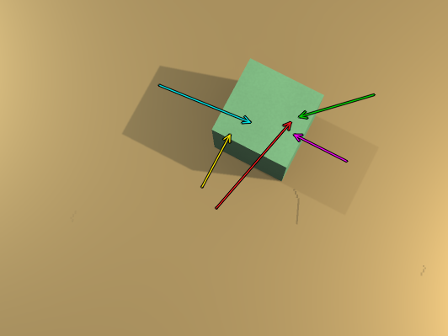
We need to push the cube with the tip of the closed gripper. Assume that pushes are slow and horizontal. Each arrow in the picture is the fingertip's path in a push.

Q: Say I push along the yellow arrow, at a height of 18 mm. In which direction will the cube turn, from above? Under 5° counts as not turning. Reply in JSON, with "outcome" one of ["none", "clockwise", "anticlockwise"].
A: {"outcome": "clockwise"}
